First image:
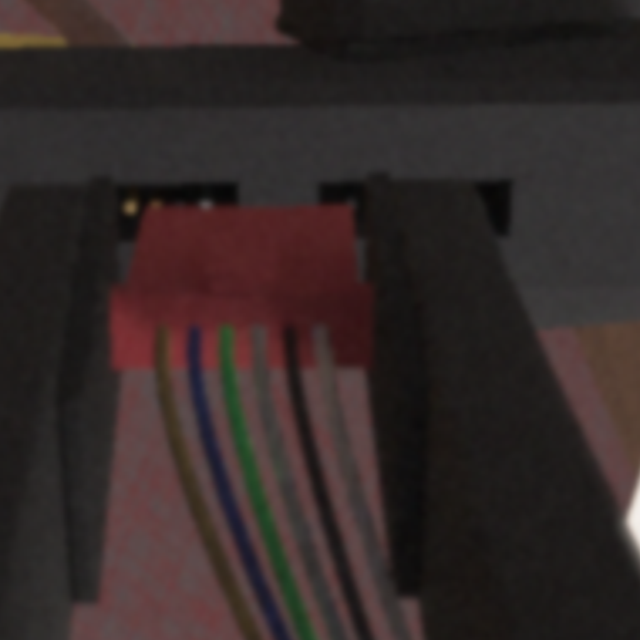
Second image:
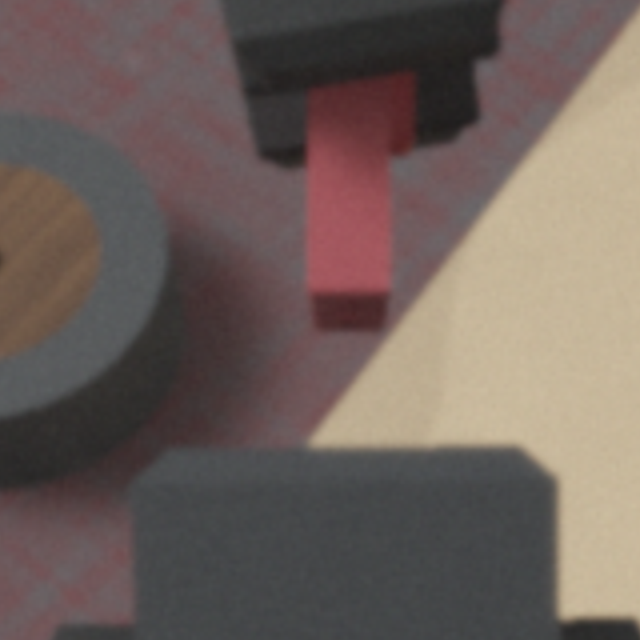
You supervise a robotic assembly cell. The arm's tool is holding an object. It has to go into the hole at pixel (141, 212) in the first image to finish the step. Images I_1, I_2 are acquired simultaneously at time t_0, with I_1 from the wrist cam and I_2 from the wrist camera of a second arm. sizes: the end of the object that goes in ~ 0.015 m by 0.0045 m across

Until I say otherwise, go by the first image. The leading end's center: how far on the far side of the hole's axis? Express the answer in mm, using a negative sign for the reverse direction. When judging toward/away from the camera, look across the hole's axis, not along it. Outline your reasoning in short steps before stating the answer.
The first image: leading end at (249, 234), hole at (141, 212)
The second image: leading end at (348, 315), hole at (332, 487)
Let g be the gap along the axis, d the offset away from the first image's camera, and s the offset to the right in the first image
s ≈ 8.3 mm
In the first image it looks 0.1 mm out along the axis: 0.3 g + 0.95 d - 0.09 s = 0.1
In the second image it looks 9.9 mm out along the axis: 1.0 g + 0.04 s = 9.9
Solving: g = 9.6 mm, d = -2.1 mm
So: -2.1

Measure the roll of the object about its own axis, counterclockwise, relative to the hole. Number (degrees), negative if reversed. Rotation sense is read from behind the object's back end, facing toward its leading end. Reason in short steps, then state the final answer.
Across its leading end, its midline runs from (147, 235) to (350, 234)
Matched to the hole, that would run from (147, 235) to (350, 234)
So it's rolled about 0°
So: 0
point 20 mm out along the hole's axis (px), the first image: (126, 298)
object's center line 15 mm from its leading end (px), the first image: (244, 301)
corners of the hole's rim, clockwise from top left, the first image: (43, 184), (238, 182), (239, 240), (46, 242)
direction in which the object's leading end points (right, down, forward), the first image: [0.02, -0.35, 0.94]
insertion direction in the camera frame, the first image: [-0.01, -0.36, 0.93]
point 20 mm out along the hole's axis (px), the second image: (327, 159)
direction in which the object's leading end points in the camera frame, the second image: [0.00, 1.00, 0.08]
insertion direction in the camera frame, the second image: [0.01, 0.99, 0.10]
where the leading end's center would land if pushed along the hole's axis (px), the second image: (351, 481)
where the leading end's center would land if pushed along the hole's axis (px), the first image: (249, 197)
